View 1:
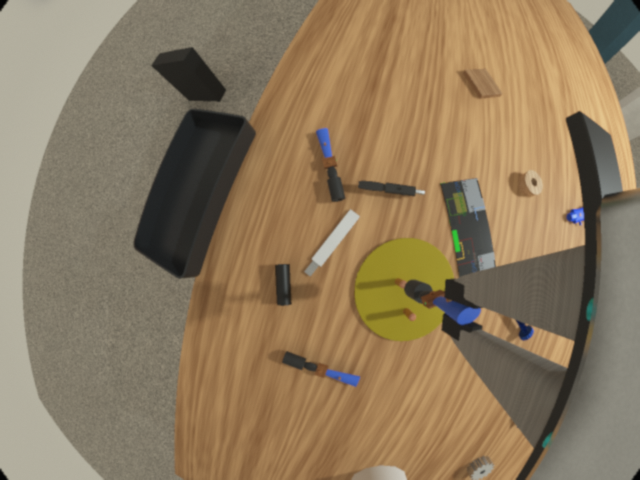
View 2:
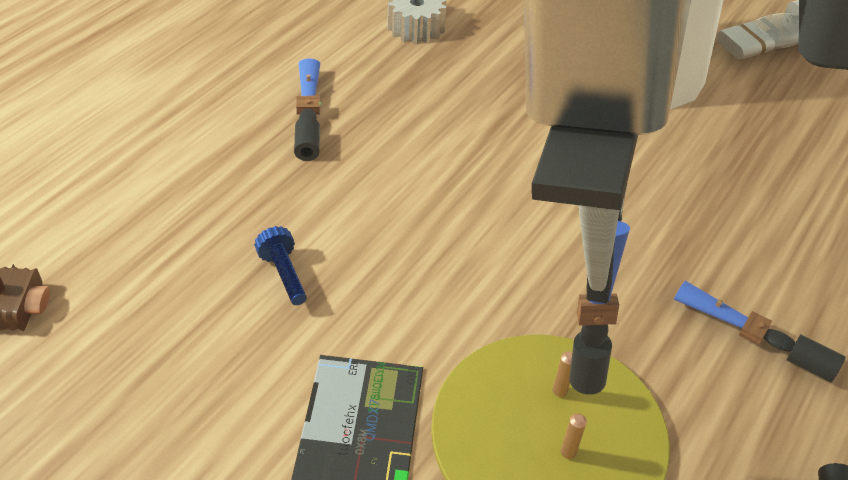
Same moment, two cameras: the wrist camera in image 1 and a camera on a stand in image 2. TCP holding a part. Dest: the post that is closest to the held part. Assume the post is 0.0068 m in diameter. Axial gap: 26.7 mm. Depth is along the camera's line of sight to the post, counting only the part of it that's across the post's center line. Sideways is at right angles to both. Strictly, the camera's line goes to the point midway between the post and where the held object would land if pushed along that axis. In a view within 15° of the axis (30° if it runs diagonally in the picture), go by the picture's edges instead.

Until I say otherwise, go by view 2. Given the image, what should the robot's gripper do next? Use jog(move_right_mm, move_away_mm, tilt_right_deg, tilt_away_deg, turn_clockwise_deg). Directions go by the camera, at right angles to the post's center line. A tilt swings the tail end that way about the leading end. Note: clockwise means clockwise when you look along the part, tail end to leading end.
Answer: jog(1.2, 0.0, 6, -2, 0)
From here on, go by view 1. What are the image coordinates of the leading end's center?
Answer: [412, 288]
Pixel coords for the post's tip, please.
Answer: [403, 284]
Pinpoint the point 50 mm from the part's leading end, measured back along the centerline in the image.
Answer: [441, 302]
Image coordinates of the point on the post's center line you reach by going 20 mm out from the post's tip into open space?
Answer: [409, 287]
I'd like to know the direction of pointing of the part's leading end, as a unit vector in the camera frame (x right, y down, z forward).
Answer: [0.04, 0.04, 1.00]
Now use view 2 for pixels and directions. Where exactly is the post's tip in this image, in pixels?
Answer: [579, 418]
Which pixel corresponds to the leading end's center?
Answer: [587, 380]
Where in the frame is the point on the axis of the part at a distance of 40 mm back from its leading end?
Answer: [597, 310]
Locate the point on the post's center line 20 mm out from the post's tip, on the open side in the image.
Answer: [587, 391]
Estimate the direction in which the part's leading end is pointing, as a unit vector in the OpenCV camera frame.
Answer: [0.03, 0.71, 0.70]
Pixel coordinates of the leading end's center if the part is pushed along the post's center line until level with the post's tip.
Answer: [576, 417]
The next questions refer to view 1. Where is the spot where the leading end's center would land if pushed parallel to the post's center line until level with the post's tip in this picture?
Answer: [405, 284]
